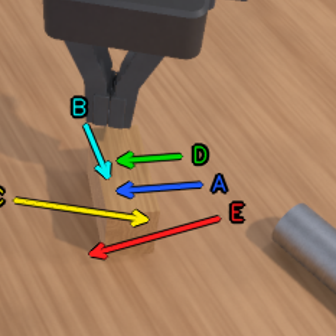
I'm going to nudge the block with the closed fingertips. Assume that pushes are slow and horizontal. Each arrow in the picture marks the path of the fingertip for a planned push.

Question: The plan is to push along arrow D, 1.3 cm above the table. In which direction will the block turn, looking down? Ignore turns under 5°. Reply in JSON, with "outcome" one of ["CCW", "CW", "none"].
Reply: {"outcome": "CCW"}
